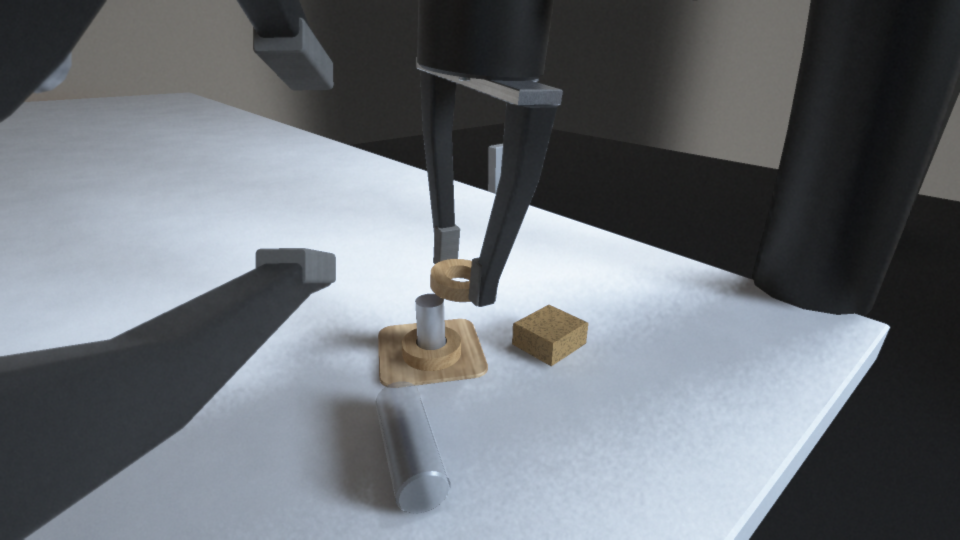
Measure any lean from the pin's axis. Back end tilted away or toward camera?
toward
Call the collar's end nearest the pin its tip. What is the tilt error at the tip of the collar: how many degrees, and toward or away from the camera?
4° away from the camera
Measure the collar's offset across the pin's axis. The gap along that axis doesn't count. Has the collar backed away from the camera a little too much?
Yes
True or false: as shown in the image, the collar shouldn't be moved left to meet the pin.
False
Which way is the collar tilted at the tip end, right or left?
Left
